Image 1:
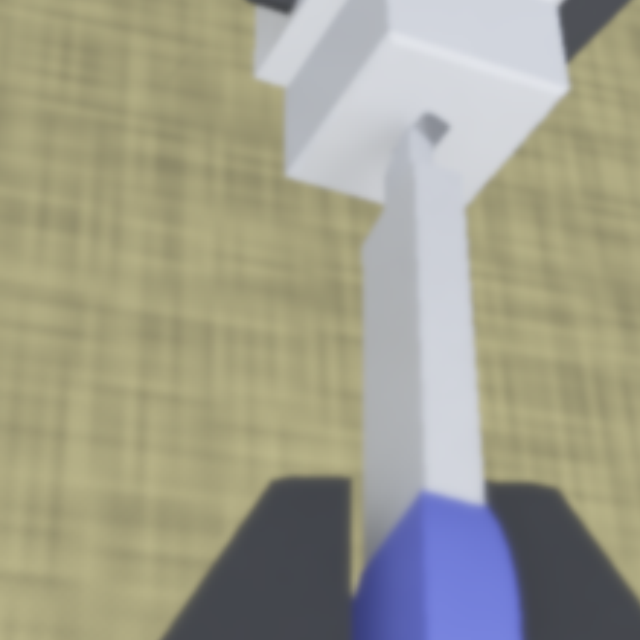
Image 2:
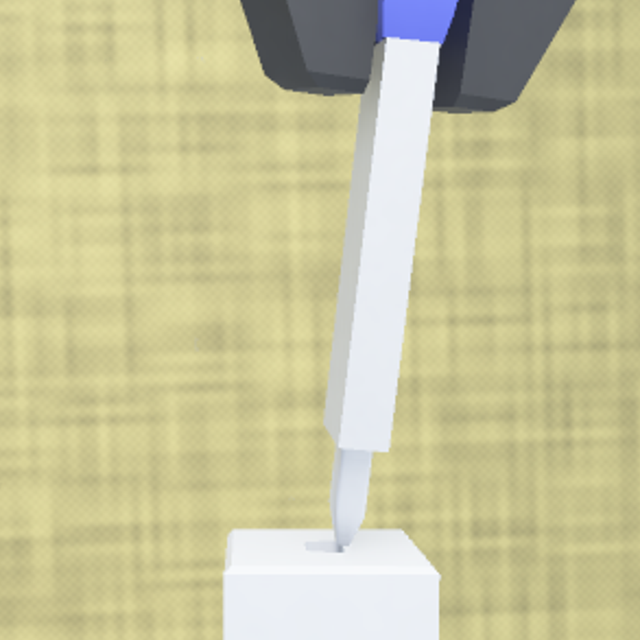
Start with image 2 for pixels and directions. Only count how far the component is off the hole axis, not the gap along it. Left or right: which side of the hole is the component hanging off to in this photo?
right

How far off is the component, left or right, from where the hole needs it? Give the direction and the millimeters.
1.1 mm right

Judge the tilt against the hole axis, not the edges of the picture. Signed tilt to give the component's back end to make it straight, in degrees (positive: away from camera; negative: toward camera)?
+6.4°

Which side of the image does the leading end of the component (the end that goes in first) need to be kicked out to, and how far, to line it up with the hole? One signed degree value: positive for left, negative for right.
-6.2°

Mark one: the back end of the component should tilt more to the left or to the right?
left

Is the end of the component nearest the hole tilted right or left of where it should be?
left
